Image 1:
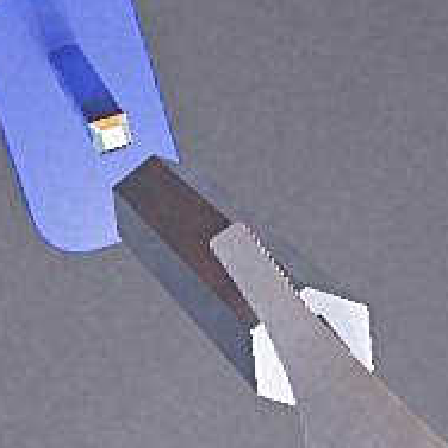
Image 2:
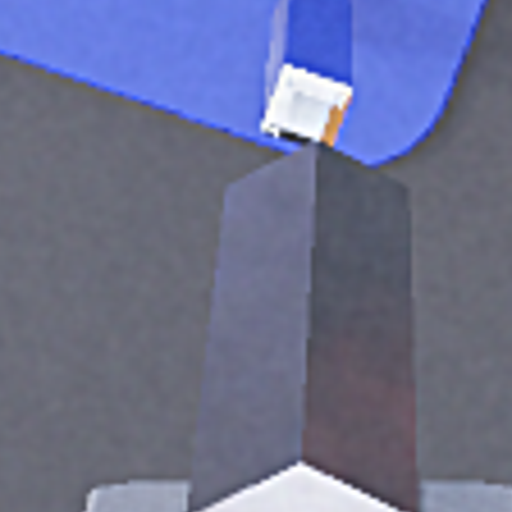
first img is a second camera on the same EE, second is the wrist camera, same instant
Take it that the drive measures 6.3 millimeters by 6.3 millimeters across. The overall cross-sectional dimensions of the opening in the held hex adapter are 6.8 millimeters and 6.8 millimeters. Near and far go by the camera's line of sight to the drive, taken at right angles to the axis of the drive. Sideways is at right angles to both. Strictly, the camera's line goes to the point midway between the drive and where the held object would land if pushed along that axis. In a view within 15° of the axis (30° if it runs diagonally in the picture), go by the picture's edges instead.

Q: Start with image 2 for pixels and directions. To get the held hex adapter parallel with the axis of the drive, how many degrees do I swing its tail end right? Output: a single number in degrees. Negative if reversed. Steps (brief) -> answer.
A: Leading end at (318, 232)
30 mm back along its center line: (308, 449)
If it were straight, that would be at (314, 394)
The difference has a component of 4.5 px left
At about 15.63 px/mm, that's 4.5 / 15.63 = 0.3 mm
Its tail end leans asin(0.3 / 30) = 1° that way, so its leading end points right
So: 1
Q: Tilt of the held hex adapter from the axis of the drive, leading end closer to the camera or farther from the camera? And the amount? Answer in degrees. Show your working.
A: Leading end at (318, 232)
30 mm back along its center line: (308, 449)
If it were straight, that would be at (314, 394)
The difference has a component of 57.3 px farther from the camera
At about 14.19 px/mm, that's 57.3 / 14.19 = 4.0 mm
Its tail end leans asin(4.0 / 30) = 8° that way, so its leading end points closer to the camera
So: 8 deg closer
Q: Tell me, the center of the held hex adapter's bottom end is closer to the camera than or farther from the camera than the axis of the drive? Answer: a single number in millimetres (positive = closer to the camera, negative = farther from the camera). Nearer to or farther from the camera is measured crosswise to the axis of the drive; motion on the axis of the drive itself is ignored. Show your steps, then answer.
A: Image 2: leading end at (318, 232), drive at (306, 115)
Image 1: leading end at (158, 202), drive at (113, 137)
Let g be the gap along the axis, d the offset away from image 2's camera, and s the offset to the right in image 2
s ≈ 1.2 mm
In image 2 it looks 8.6 mm out along the axis: 0.29 g + 0.96 d - 0.01 s = 8.6
In image 1 it looks 11.3 mm out along the axis: 0.46 g - 0.08 d - 0.89 s = 11.3
Solving: g = 27.0 mm, d = 0.8 mm
So: -0.8
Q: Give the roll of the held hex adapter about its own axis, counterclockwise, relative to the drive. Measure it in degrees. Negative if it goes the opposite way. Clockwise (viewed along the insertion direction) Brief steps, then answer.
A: Across its leading end, its midline runs from (227, 231) to (408, 232)
Matched to the drive, that would run from (232, 203) to (402, 260)
So it's rolled about 20° counterclockwise
So: 20
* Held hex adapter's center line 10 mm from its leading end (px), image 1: (186, 229)
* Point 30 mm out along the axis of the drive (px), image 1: (164, 219)
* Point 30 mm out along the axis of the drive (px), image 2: (302, 236)
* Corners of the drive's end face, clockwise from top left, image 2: (288, 77), (345, 98), (325, 152), (268, 132)
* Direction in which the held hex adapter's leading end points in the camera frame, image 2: [0.01, -0.57, 0.82]
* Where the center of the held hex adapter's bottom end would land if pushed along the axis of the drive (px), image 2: (320, 124)
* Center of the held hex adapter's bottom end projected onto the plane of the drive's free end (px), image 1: (113, 130)
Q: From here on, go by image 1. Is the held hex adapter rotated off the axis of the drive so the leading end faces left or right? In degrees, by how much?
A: 8 deg left
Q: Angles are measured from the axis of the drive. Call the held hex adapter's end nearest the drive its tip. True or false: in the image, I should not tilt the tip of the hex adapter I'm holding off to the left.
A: True
